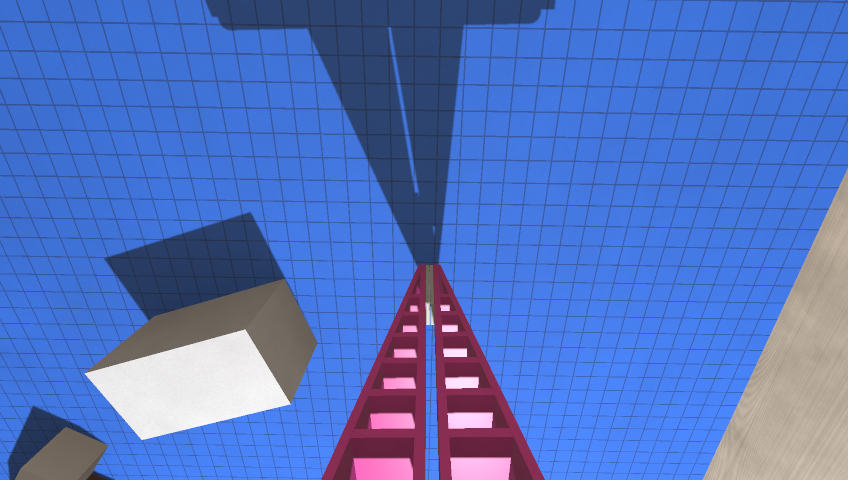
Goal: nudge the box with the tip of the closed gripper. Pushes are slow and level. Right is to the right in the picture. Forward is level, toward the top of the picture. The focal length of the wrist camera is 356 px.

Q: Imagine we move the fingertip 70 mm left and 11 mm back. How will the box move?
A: It slides, and turns counterclockwise by about 10° (seen from above).

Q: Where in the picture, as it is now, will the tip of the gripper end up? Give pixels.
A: [265, 296]

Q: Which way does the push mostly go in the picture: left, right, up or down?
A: left
